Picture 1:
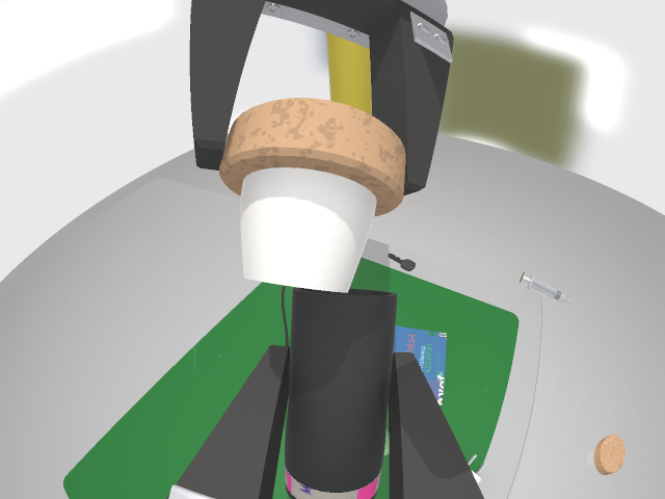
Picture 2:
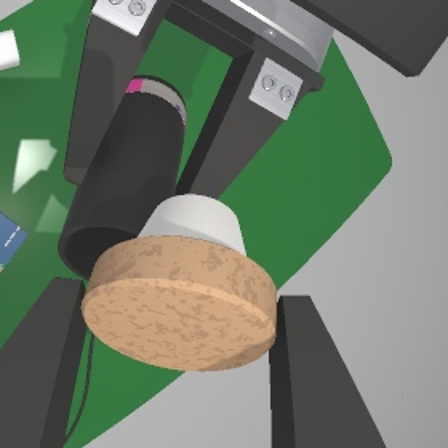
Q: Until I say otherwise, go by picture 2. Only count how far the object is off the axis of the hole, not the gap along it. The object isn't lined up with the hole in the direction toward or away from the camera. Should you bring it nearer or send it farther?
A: Farther
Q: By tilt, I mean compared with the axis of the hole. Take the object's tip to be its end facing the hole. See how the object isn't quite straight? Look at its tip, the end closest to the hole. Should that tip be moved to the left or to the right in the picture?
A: Left
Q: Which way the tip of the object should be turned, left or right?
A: It should be turned to the left.
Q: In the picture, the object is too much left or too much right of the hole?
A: Too much right
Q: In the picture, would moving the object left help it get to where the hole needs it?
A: Yes
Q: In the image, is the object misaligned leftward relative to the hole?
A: No
